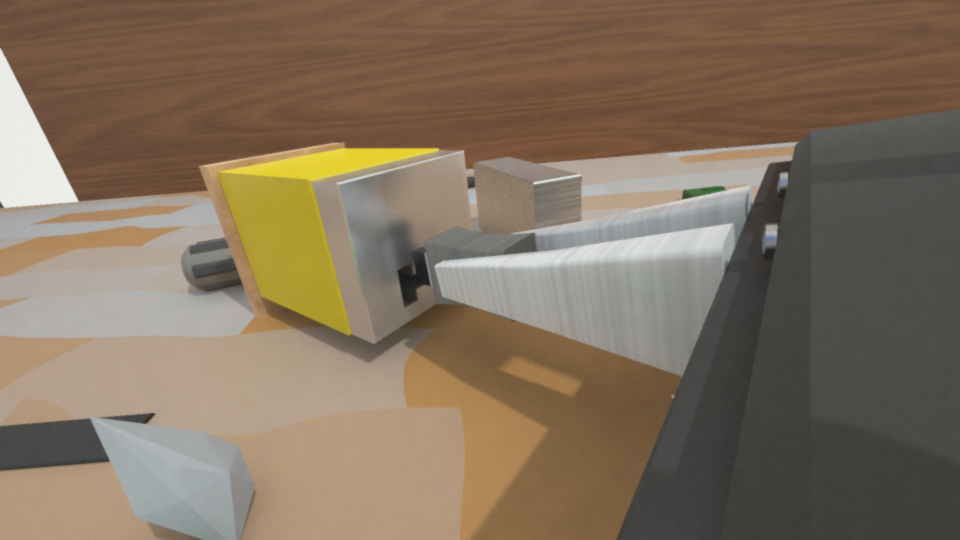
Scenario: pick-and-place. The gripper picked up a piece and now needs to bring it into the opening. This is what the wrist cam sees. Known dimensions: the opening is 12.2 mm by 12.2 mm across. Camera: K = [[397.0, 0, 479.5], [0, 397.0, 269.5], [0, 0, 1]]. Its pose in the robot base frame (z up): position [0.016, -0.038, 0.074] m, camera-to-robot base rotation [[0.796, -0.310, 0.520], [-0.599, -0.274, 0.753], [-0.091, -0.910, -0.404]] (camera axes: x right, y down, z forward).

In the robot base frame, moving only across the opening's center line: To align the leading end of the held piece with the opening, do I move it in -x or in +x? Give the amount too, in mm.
4 mm -x
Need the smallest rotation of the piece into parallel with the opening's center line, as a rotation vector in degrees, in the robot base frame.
[3, 1, 0]
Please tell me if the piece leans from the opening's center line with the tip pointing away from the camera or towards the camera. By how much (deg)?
2° away
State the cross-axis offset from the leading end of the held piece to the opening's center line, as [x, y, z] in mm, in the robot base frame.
[-3.5, -1.0, -6.0]
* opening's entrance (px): (415, 281)
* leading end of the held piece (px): (426, 261)
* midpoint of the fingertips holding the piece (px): (462, 265)
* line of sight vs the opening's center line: 46°
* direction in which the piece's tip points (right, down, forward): [-0.79, -0.13, 0.60]
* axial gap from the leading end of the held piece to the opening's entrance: 2 mm
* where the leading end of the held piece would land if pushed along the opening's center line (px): (421, 260)
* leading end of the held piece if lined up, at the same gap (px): (421, 283)
